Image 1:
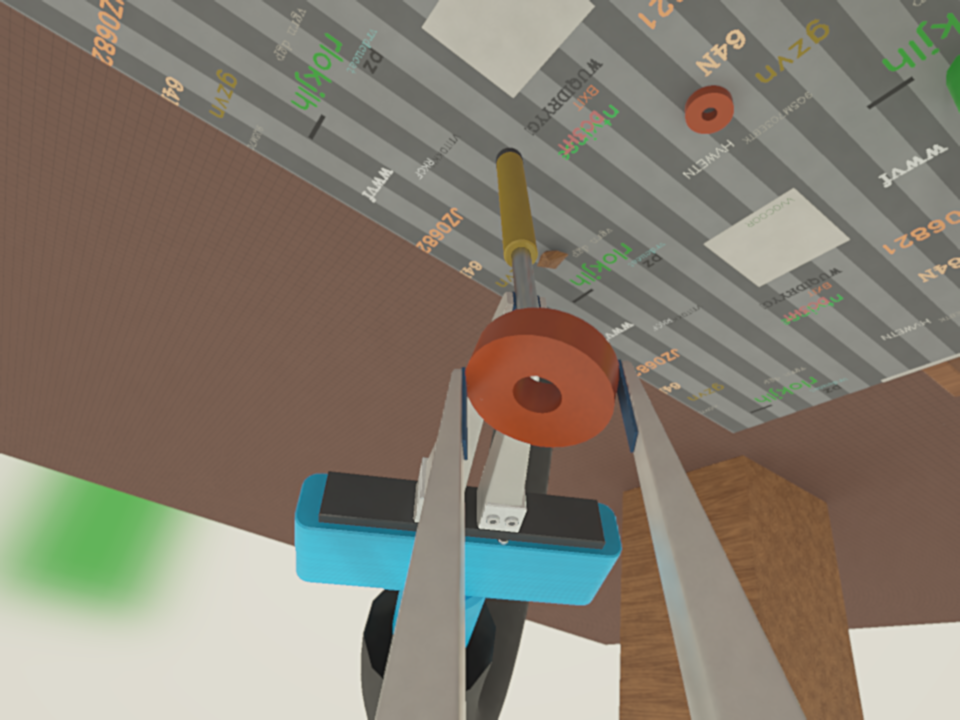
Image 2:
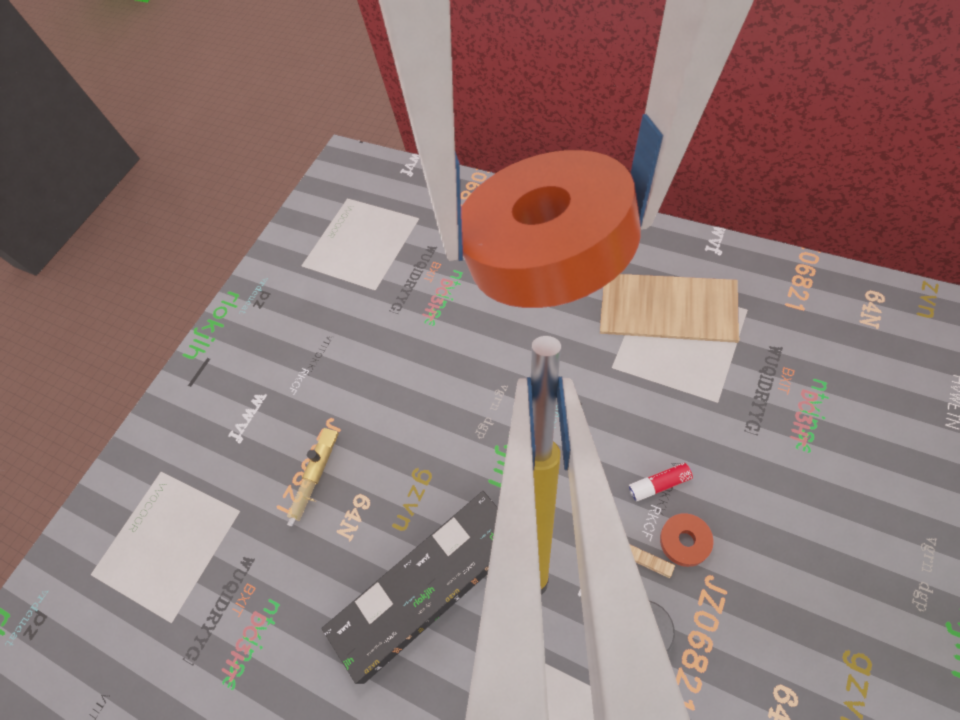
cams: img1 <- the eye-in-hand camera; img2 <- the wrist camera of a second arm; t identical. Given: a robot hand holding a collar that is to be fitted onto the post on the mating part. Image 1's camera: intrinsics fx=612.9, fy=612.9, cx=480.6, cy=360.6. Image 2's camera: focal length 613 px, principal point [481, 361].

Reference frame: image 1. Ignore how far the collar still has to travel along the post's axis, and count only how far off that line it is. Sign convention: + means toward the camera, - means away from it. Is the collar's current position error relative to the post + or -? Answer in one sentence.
The error is +.
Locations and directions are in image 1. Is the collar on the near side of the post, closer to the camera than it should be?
Yes
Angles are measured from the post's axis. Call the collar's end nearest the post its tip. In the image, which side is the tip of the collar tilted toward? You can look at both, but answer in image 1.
Right
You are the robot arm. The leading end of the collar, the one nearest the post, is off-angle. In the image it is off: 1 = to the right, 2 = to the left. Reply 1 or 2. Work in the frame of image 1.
1
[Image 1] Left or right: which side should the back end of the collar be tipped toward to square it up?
Right
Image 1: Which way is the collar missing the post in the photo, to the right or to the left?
It's missing it to the right.
